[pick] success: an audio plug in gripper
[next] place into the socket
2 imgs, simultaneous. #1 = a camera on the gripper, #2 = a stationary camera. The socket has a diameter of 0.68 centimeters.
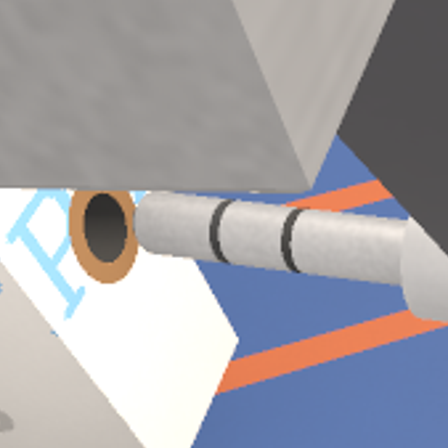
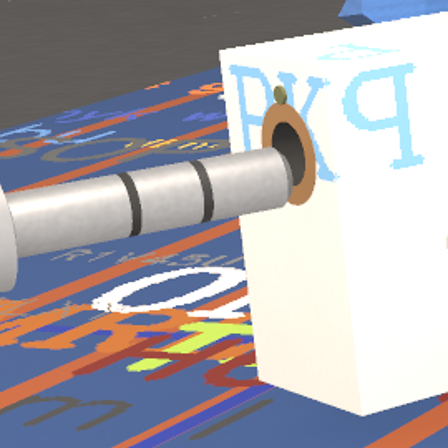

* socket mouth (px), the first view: (105, 228)
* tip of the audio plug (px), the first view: (147, 221)
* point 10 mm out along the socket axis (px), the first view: (203, 230)
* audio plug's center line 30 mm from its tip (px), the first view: (427, 256)
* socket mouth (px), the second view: (288, 153)
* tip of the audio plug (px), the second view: (284, 175)
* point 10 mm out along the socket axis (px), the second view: (203, 171)
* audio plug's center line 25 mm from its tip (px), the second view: (46, 219)
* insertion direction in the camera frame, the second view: [0.77, -0.21, 0.60]
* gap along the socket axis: 2 mm
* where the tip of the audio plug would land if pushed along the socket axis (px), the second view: (304, 171)
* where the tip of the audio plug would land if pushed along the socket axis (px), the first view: (124, 221)
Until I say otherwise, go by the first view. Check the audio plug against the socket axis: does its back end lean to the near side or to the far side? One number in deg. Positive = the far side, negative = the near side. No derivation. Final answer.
-5
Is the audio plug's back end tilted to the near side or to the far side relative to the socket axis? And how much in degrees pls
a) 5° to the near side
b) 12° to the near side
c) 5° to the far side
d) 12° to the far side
a
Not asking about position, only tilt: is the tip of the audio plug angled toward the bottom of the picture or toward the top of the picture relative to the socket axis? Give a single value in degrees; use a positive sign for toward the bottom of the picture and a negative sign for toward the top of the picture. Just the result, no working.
-5
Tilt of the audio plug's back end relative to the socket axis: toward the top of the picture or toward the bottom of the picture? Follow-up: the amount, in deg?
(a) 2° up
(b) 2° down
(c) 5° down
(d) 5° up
c
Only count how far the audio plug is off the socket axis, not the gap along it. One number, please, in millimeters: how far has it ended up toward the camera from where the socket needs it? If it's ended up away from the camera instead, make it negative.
-3 mm
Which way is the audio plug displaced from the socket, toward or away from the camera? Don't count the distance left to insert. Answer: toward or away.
away
